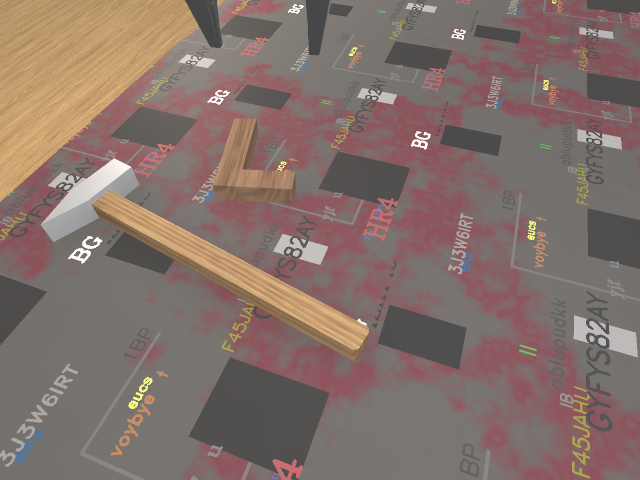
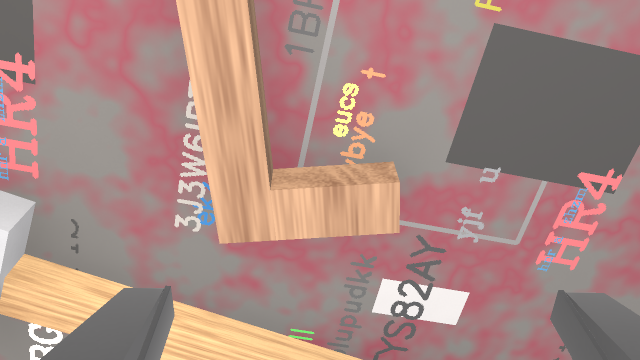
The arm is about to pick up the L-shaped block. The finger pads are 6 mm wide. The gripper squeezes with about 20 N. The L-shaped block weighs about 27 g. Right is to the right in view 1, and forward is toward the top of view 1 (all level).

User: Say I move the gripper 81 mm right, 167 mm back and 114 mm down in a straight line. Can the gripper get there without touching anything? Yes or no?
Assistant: No
